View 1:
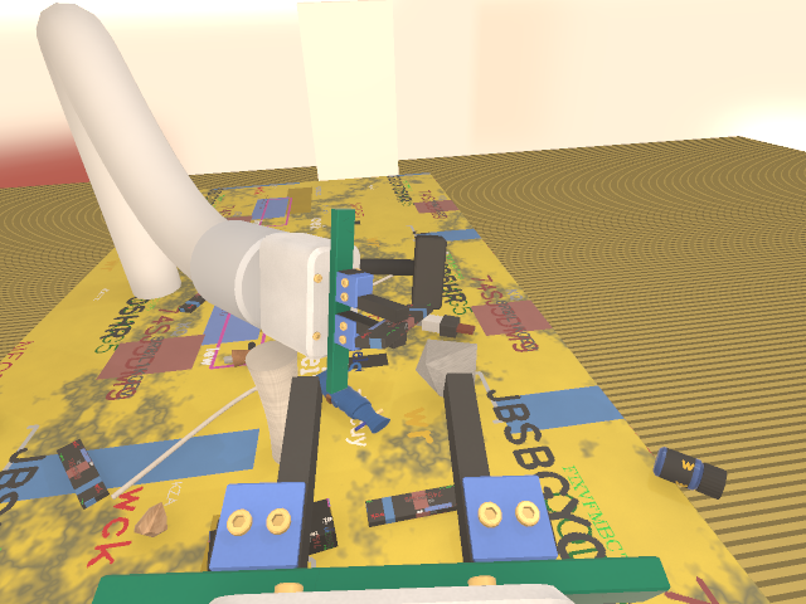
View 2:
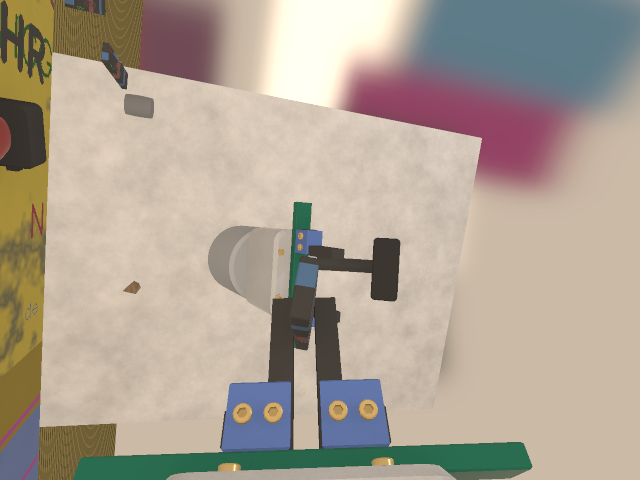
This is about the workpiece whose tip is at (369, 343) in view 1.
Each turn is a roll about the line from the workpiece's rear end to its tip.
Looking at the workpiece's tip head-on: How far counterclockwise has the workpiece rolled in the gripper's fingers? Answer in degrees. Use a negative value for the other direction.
+11
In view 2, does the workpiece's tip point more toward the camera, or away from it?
Away
